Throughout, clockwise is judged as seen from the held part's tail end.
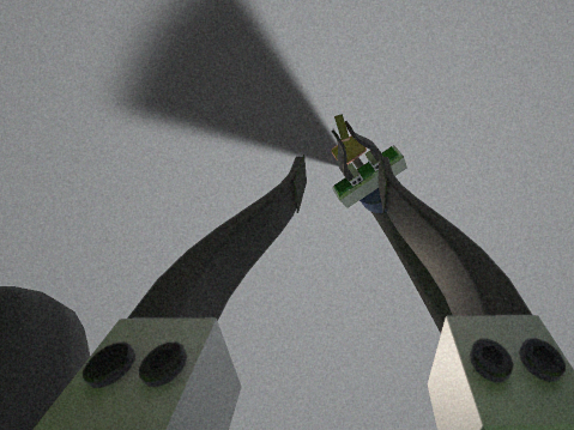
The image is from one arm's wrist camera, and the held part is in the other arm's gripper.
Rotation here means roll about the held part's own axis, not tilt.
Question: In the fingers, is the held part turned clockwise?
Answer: No

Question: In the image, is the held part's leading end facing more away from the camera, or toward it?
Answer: Toward
